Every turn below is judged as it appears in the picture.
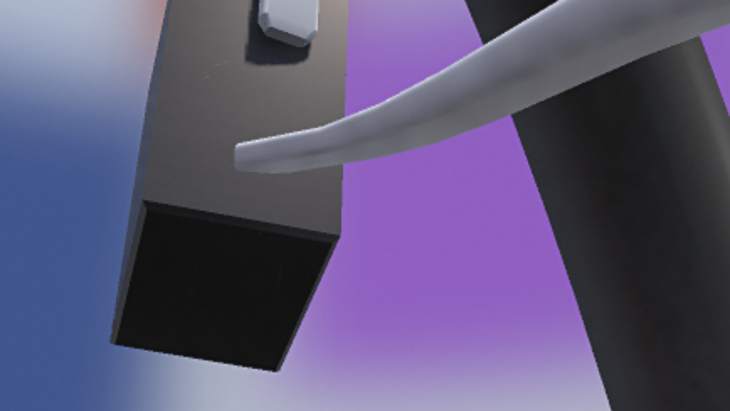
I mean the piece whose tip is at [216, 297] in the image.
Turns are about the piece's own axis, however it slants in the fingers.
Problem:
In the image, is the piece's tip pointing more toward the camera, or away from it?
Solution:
toward
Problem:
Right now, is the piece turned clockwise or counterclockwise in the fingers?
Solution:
counterclockwise
